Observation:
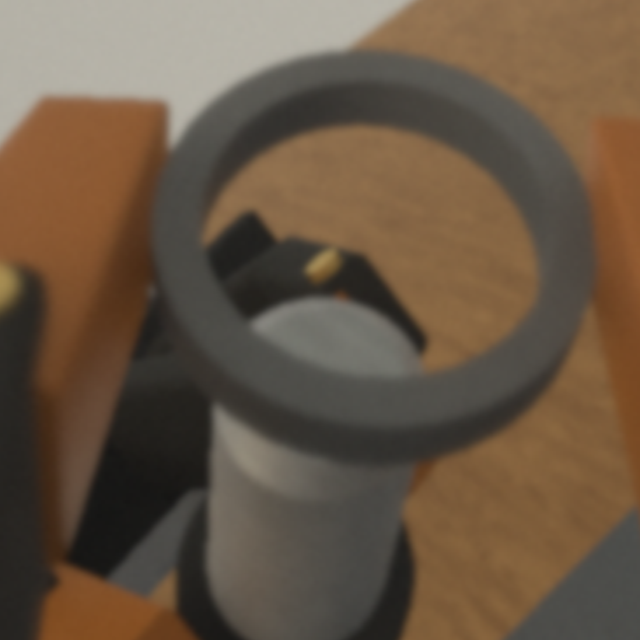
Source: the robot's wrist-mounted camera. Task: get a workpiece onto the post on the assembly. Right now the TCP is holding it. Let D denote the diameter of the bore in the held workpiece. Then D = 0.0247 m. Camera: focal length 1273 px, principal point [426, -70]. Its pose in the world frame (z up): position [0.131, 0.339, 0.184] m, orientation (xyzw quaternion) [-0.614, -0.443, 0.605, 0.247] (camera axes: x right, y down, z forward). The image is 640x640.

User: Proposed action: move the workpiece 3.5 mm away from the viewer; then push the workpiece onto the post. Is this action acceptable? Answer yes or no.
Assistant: No. That move goes the wrong way. Shift the workpiece 3.5 mm toward the viewer. Then guide it straight on.
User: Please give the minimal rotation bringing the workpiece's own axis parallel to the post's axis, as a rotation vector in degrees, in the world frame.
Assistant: [0, 0, 0]
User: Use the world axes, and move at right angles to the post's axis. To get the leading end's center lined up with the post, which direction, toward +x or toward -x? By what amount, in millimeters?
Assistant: +x, 3.3 mm
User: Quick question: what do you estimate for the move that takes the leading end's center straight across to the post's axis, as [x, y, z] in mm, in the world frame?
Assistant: [3.3, -2.3, -0.1]
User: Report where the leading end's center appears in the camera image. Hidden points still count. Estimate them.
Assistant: [371, 258]
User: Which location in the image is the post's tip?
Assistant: [325, 380]
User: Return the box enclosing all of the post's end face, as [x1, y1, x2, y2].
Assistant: [242, 307, 406, 461]
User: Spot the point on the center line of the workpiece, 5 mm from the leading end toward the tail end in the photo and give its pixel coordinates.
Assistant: [378, 218]
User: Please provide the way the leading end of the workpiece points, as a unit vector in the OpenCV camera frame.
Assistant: [-0.13, 0.74, 0.66]
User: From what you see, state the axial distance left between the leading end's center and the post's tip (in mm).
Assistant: 11.8 mm
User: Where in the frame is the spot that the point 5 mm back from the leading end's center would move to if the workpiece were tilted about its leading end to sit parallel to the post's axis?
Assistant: [378, 218]
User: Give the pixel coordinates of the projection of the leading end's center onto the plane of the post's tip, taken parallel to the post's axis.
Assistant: [356, 344]
